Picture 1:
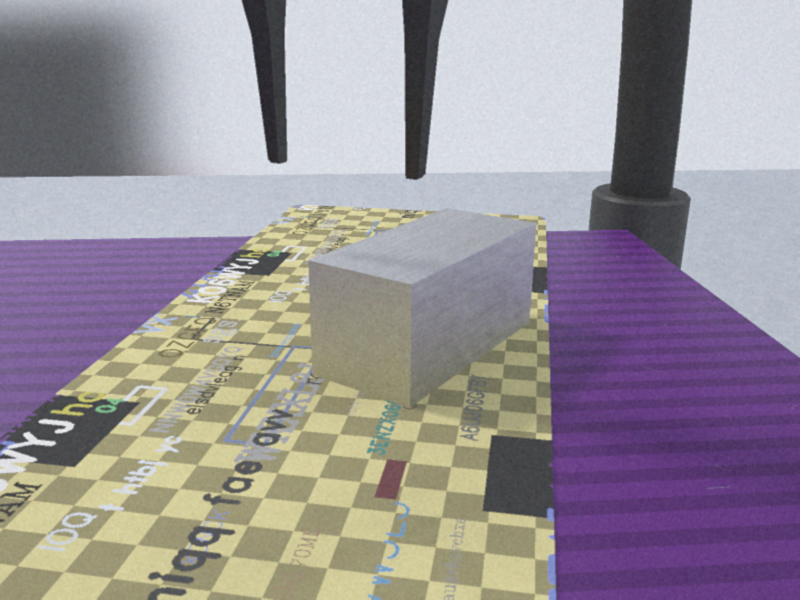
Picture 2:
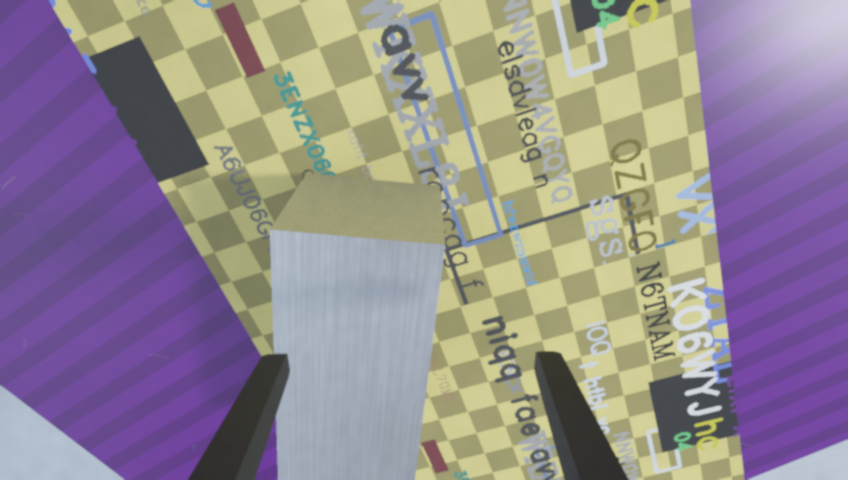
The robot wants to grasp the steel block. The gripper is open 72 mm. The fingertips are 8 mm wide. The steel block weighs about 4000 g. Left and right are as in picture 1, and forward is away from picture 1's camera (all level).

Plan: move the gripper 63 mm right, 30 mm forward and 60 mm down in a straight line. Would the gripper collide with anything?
Yes.
